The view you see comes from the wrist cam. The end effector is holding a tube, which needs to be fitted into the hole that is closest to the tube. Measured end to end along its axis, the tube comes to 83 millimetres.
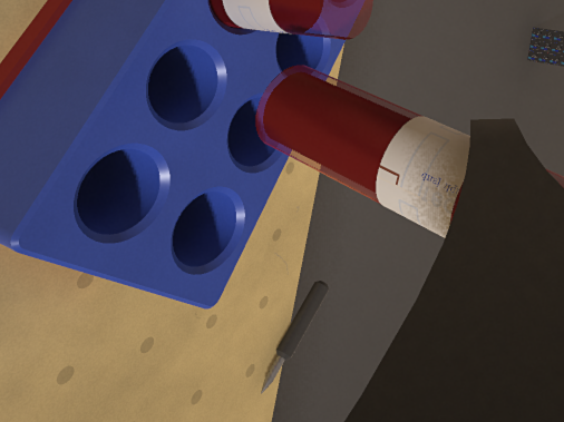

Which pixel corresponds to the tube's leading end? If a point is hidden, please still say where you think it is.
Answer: [286, 104]

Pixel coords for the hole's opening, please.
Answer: [188, 84]

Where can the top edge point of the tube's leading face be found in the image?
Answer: [301, 68]

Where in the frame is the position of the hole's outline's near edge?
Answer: [153, 78]

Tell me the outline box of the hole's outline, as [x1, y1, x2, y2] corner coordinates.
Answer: [152, 45, 221, 124]

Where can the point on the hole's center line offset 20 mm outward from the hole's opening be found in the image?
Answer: [232, 93]

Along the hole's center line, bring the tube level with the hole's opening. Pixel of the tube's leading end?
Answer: [189, 85]

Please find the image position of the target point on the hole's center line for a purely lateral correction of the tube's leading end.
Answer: [286, 103]

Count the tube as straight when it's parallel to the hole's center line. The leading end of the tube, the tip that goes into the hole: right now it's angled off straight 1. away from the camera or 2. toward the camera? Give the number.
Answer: 2

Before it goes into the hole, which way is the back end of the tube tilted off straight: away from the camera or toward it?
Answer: The back end is tilted 5° away from the camera.

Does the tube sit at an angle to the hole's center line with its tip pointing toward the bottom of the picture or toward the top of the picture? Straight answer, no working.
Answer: up

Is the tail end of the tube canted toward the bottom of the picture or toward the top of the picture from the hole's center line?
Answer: down

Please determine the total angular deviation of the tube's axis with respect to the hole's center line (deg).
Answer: 12°
